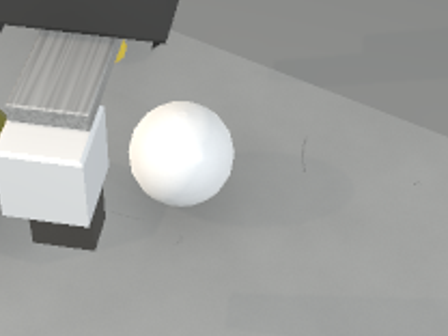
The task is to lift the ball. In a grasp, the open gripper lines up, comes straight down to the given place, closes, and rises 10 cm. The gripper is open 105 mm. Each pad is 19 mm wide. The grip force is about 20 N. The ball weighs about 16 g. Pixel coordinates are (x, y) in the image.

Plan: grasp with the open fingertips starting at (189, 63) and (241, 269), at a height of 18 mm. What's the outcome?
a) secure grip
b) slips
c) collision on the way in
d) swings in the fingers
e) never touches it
a
